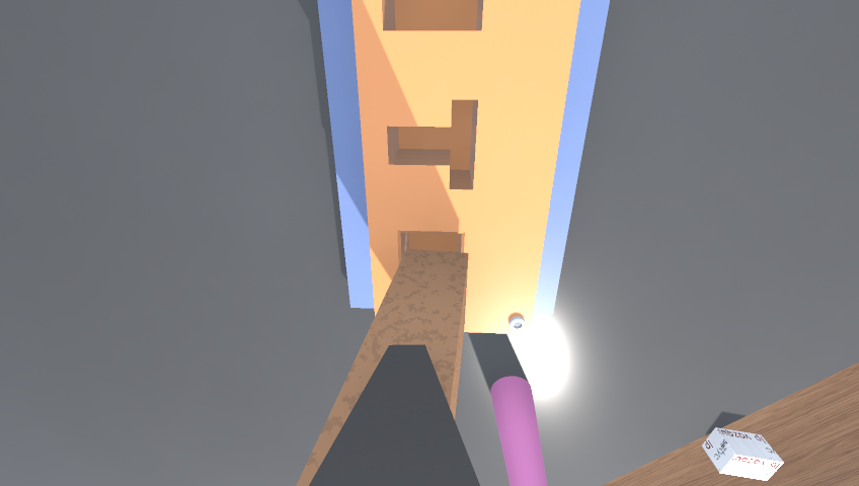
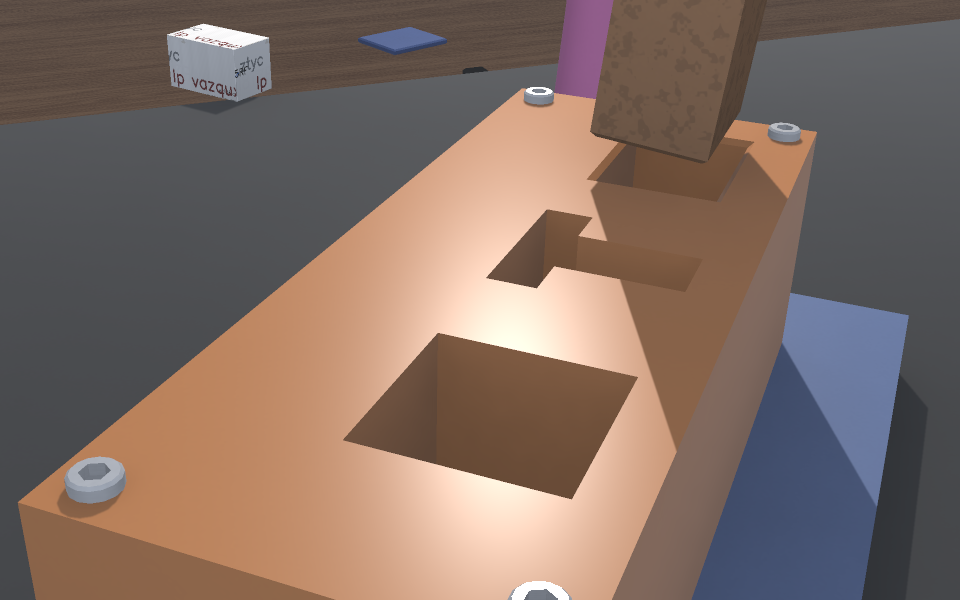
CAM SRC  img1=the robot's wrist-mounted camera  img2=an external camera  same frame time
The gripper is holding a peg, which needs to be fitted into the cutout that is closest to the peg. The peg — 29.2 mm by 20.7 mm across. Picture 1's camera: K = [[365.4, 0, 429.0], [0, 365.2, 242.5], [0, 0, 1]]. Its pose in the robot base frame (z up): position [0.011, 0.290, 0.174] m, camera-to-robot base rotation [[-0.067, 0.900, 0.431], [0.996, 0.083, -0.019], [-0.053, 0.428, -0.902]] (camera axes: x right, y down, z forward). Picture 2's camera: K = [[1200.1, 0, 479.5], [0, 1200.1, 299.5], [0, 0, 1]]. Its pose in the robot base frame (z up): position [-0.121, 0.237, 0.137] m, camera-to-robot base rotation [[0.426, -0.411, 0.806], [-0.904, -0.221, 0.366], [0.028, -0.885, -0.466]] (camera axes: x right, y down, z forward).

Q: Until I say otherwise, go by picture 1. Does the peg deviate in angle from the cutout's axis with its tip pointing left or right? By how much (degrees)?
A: 6° right
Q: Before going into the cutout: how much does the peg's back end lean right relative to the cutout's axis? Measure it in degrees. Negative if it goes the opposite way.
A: -6
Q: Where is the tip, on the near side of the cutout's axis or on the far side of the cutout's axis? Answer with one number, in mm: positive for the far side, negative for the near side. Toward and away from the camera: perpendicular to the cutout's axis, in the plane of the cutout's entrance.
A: 3.0
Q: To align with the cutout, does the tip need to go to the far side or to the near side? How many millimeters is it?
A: 3.0 mm to the near side
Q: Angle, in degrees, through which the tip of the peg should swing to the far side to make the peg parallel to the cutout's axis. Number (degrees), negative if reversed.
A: 1
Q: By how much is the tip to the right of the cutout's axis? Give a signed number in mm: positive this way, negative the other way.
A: 2.7
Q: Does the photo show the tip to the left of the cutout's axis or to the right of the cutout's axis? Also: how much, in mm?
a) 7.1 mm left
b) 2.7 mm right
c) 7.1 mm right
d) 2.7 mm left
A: b
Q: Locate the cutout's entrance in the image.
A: x=430, y=271
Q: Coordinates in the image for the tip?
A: x=437, y=286
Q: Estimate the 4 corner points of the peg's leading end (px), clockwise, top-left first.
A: x=410, y=250, x=465, y=254, x=462, y=320, x=411, y=315
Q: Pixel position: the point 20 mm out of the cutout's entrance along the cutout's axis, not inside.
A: x=427, y=303
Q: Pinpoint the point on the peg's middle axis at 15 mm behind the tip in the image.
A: x=430, y=312
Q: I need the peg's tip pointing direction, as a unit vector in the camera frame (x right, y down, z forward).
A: [0.15, -0.43, 0.89]
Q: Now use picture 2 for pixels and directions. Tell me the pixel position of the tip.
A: x=667, y=125
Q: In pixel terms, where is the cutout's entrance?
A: x=674, y=159
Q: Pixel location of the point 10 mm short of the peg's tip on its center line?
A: x=678, y=72
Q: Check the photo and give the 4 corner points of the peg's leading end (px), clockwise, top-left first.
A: x=637, y=92, x=733, y=116, x=702, y=163, x=595, y=136
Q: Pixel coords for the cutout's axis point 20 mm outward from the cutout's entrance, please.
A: x=686, y=49
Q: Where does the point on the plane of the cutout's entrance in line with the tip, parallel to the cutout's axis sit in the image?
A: x=664, y=151
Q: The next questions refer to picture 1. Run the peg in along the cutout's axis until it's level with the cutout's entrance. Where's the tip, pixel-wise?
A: x=437, y=279
